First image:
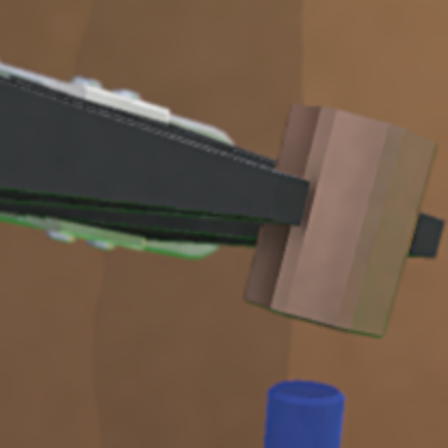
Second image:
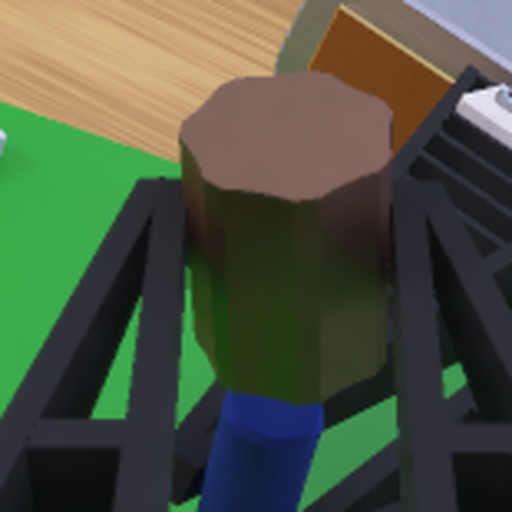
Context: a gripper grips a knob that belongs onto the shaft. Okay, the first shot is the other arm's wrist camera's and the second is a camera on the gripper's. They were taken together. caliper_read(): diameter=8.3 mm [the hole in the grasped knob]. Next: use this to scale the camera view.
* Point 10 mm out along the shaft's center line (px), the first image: (315, 292)
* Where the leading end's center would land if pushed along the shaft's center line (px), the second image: (275, 404)
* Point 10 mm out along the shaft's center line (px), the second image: (301, 312)
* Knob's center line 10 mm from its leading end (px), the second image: (291, 235)

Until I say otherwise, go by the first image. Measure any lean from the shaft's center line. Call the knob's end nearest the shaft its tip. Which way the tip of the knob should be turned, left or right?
It should be turned to the right.
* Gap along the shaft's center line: 7.3 mm

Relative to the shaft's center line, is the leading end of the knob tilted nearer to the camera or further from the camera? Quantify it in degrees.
7° nearer

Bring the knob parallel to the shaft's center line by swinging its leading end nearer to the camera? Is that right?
No
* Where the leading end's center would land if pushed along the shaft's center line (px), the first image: (307, 389)
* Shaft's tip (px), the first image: (306, 388)
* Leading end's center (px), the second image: (293, 337)
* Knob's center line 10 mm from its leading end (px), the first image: (340, 219)
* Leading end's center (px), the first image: (313, 319)
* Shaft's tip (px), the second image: (275, 405)
